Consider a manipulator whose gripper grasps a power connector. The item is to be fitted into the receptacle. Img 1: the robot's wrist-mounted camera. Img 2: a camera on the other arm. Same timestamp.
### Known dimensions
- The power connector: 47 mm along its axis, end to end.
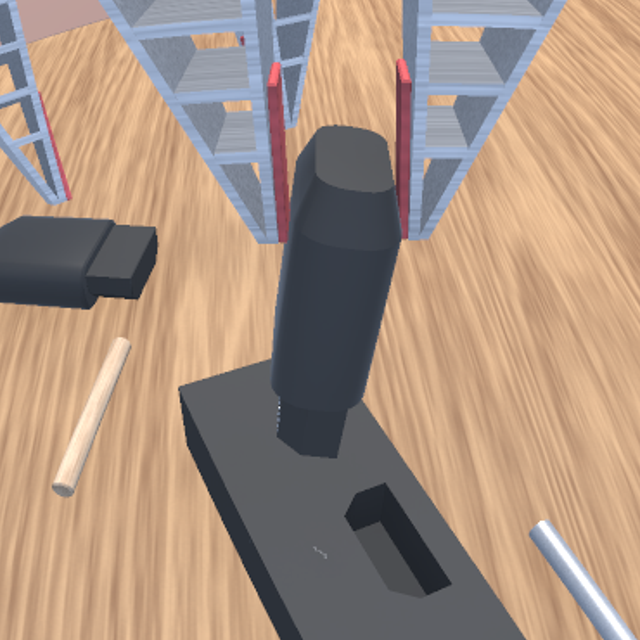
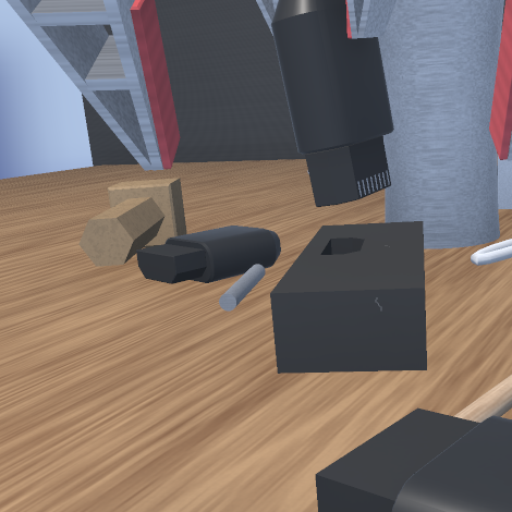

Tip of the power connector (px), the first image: [307, 406]
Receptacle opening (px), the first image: [392, 541]
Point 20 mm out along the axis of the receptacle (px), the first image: [404, 469]
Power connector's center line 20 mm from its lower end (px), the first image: [324, 312]
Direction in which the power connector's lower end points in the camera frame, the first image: [-0.16, 0.72, 0.67]
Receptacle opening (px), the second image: [344, 245]
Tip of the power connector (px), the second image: [358, 194]
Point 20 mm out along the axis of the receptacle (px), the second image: [339, 172]
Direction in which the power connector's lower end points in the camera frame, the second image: [0.20, 0.94, 0.28]
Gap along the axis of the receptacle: 16.3 mm
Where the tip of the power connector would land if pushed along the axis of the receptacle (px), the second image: [362, 260]
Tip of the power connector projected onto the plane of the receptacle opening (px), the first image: [306, 467]
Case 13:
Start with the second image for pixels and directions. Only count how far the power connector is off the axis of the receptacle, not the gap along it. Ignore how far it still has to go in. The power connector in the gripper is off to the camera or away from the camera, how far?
To the camera, 21.9 mm.
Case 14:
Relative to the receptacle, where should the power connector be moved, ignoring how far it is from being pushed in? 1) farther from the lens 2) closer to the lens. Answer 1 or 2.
1
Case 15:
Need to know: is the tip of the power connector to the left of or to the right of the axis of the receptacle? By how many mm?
4.5 mm right
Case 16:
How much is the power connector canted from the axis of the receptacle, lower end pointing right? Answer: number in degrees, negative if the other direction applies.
8
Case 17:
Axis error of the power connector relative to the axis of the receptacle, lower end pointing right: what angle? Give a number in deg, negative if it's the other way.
8
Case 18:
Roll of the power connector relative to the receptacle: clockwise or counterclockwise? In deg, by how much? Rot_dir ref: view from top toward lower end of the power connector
25° clockwise
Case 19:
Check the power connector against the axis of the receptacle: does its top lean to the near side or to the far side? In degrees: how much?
0°
